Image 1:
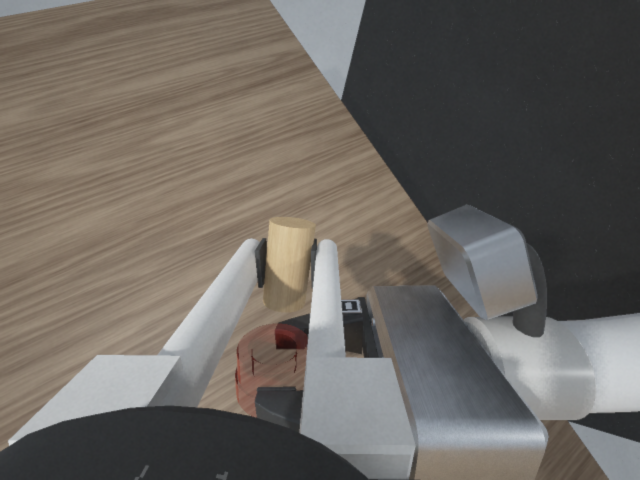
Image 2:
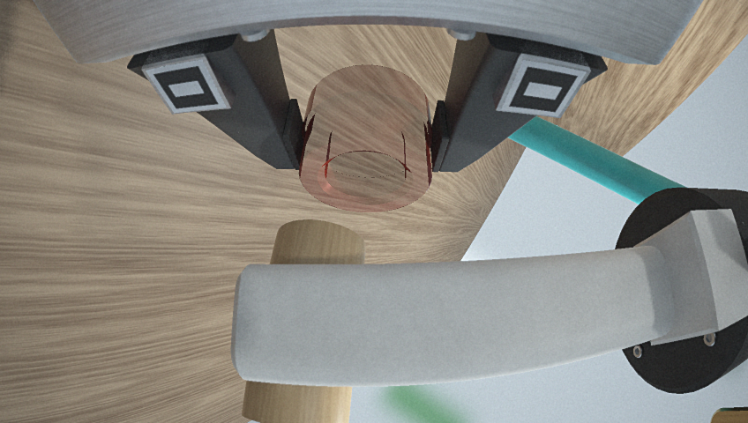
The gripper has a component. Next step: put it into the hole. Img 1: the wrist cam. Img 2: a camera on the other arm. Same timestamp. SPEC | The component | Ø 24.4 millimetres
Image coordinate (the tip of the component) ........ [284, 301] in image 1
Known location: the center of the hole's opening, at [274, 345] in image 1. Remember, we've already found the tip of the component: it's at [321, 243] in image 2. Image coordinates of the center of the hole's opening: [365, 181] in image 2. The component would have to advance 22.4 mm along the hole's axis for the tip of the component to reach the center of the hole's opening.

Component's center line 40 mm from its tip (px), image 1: [291, 235]
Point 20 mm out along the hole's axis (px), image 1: [274, 315]
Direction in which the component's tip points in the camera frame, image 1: [-0.14, 0.95, 0.28]
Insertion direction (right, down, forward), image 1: [-0.06, 0.94, 0.34]
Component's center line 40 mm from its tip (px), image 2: [298, 394]
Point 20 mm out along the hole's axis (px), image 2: [362, 241]
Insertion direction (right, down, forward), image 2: [0.02, -0.88, 0.48]
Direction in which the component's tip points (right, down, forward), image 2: [0.08, -0.84, 0.54]
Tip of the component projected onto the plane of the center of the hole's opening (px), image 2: [328, 174]
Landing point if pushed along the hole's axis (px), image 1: [283, 333]

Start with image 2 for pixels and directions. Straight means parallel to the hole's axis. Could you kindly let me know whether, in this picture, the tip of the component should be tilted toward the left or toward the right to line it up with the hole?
The tip should be tilted toward the left.

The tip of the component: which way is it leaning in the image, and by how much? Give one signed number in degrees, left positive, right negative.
-4°

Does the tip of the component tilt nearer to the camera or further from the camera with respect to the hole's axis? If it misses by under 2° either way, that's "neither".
Further

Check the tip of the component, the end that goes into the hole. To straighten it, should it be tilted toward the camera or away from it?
Toward the camera

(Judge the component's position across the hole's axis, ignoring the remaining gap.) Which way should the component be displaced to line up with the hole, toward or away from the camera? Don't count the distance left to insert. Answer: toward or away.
away

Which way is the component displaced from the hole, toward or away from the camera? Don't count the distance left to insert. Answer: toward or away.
toward

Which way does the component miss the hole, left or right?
left

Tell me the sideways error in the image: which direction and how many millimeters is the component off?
Left, 11.4 mm
